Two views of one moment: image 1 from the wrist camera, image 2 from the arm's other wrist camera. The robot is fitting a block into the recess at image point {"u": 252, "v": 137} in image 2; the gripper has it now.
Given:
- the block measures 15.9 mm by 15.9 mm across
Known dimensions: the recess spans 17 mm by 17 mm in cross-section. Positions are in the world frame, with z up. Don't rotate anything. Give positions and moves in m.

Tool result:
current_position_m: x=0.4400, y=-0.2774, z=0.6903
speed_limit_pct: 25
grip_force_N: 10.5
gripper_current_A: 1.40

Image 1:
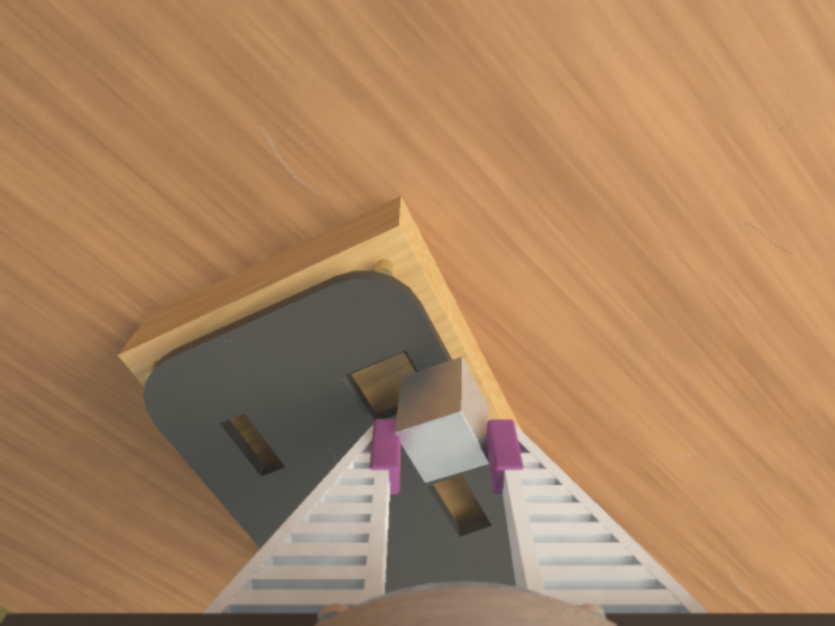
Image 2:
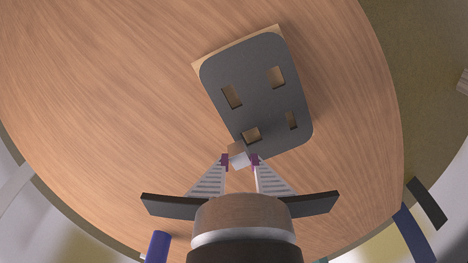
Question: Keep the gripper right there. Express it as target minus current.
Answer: x=0.0000, y=0.0000, z=0.0000

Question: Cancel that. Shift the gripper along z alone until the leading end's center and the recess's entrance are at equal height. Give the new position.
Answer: x=0.4400, y=-0.2774, z=0.6806
